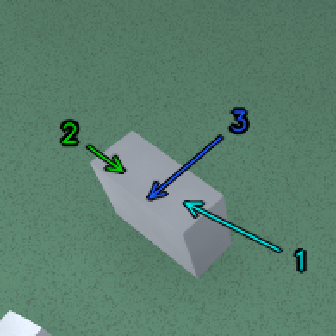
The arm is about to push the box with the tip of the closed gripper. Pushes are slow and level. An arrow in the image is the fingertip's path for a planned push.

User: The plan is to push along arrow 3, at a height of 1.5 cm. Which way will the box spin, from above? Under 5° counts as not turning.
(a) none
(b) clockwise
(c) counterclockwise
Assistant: c
